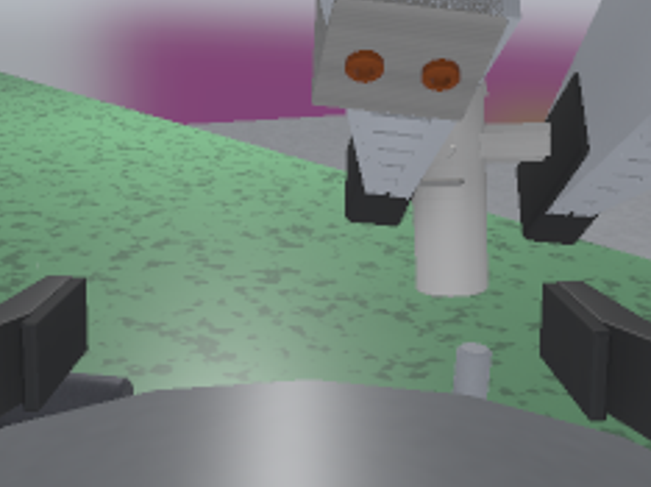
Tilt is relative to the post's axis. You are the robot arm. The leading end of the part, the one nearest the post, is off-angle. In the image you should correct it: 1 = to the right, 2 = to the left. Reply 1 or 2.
2
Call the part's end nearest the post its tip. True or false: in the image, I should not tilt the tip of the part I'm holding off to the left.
False
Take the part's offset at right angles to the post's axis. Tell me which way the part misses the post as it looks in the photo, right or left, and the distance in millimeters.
Left, 4.5 millimeters
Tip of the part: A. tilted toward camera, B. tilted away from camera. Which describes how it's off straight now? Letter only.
A
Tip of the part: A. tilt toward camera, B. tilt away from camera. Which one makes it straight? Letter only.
B
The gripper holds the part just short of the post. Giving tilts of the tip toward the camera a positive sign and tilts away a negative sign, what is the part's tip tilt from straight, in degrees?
+4°
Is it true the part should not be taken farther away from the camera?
No
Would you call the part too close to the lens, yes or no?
Yes
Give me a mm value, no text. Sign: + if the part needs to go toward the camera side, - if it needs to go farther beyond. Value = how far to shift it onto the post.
-7.2
